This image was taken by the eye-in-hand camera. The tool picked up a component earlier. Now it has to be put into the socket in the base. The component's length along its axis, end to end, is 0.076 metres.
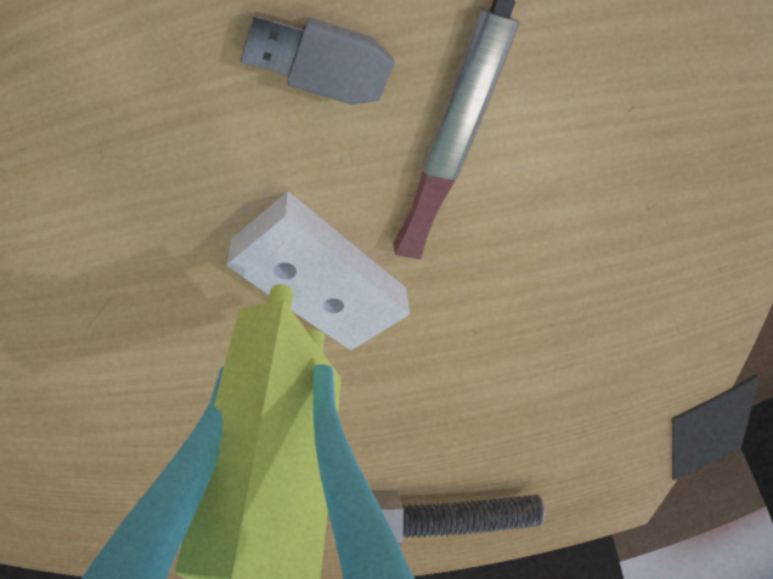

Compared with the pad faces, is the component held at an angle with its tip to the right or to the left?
Right
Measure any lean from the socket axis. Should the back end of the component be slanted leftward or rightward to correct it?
It should be slanted rightward.
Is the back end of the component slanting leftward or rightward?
It slants leftward.
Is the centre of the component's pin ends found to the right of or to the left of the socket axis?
Left
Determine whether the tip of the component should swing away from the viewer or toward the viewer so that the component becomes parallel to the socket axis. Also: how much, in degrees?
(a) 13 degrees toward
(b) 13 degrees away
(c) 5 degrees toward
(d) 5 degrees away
d
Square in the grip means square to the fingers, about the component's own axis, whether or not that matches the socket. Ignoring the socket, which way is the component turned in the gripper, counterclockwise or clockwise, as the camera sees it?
It's turned counterclockwise in the gripper.
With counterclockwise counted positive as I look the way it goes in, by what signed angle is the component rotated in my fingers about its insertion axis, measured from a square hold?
23°
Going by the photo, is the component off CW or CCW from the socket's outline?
It's off 21° CW.
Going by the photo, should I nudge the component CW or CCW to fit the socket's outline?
Nudge it 21° CCW.
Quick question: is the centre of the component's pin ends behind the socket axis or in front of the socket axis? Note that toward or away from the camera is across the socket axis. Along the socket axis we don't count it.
In front
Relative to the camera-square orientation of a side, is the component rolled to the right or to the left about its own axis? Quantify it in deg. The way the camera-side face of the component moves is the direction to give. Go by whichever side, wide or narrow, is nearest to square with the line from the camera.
31 degrees left
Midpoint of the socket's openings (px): (309,289)
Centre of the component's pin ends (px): (298,313)
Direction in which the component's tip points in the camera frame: [0.11, -0.65, 0.75]
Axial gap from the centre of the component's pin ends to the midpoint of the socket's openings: 12.4 mm
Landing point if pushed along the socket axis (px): (300,282)
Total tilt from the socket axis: 8 degrees
